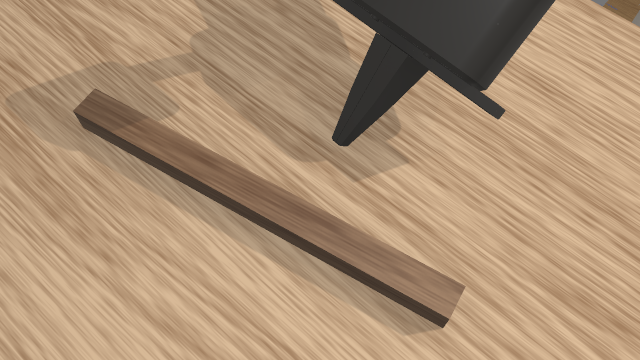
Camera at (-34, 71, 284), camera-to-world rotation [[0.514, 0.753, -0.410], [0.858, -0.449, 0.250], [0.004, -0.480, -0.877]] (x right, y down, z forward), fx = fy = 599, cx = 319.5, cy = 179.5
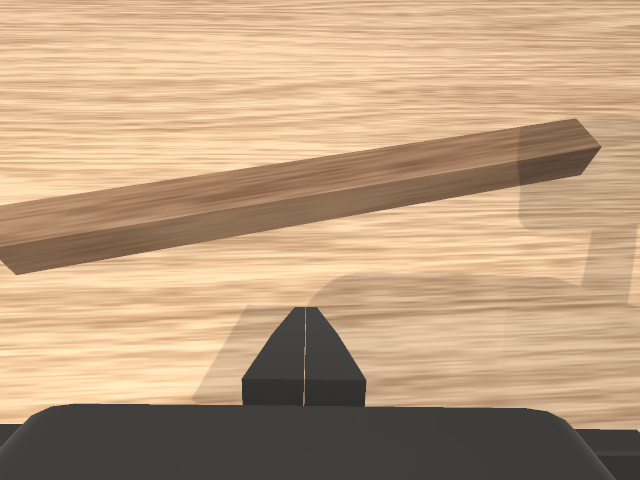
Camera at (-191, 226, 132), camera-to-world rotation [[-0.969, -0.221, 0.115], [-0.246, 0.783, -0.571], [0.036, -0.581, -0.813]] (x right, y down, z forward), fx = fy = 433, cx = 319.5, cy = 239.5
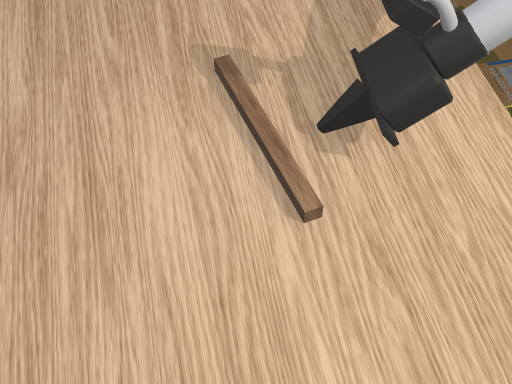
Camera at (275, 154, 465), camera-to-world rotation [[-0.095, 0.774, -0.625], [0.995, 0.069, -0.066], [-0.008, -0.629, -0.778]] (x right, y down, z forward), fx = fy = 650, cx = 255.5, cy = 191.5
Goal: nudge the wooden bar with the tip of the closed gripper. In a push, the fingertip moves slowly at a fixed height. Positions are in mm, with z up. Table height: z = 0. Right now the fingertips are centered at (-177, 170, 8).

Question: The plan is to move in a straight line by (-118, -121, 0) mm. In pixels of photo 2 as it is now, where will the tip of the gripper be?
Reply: (637, 140)

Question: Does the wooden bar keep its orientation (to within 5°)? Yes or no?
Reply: Yes
